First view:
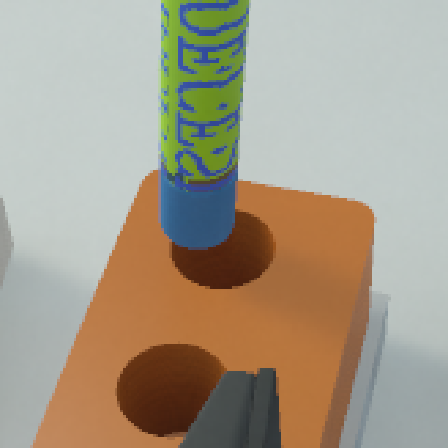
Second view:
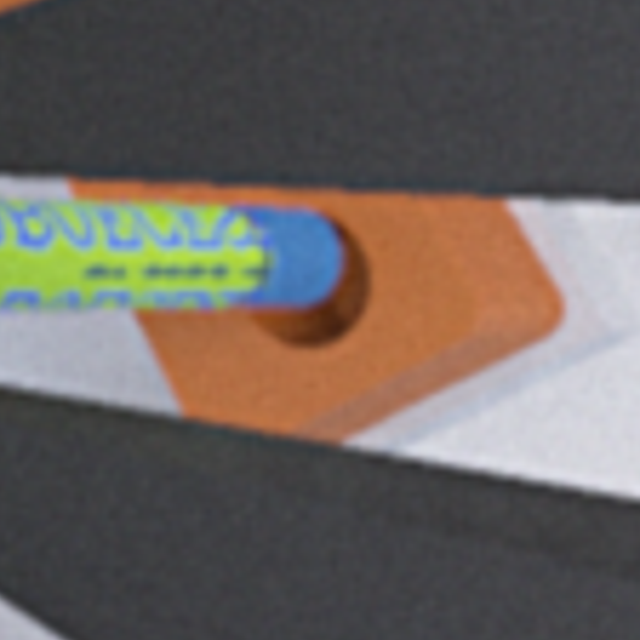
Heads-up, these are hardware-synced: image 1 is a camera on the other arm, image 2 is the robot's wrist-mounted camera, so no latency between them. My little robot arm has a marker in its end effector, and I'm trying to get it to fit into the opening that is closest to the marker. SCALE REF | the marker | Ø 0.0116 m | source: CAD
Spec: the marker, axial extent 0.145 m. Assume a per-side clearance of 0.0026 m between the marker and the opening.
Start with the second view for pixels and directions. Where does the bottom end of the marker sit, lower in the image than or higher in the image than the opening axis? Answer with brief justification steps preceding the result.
Leading end at (300, 256), opening at (303, 279)
Gap along the axis ≈ 6.0 mm
Pushed straight in, it lands at (323, 257)
Its miss has a component of 22.6 px toward the top of the picture
Scale that way ≈ 8.26 px/mm
Offset = 22.6 / 8.26 = 2.7 mm
So: Higher
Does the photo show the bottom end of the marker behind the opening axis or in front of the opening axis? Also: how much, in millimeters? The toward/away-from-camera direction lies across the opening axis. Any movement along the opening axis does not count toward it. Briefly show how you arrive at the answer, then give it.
The second view: leading end at (300, 256), opening at (303, 279)
The first view: leading end at (197, 223), opening at (222, 247)
Let g be the gap along the axis, d the offset away from the second view's camera, and s the offset downward in the second view
s ≈ -2.7 mm
In the second view it looks 0.3 mm out along the axis: 0.44 g + 0.9 d + 0.01 s = 0.3
In the first view it looks 4.0 mm out along the axis: 0.66 g - 0.55 d + 0.52 s = 4.0
Solving: g = 6.0 mm, d = -2.6 mm
So: 2.6 mm in front
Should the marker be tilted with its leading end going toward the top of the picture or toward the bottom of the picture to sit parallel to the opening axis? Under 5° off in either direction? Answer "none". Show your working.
Leading end at (300, 256)
30 mm back along its center line: (146, 255)
If it were straight, that would be at (168, 254)
The difference has a component of 2.0 px toward the bottom of the picture
At about 9.16 px/mm, that's 2.0 / 9.16 = 0.2 mm
Its rear end leans asin(0.2 / 30) = 0° that way
So: none
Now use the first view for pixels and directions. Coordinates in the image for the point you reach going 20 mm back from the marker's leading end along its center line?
(199, 137)
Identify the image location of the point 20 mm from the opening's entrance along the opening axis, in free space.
(217, 159)
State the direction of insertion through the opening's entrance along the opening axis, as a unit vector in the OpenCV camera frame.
[-0.07, 0.75, 0.66]
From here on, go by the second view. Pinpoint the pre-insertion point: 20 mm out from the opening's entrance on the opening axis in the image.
(220, 279)
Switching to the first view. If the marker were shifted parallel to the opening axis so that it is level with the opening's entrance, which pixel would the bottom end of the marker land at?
(199, 248)
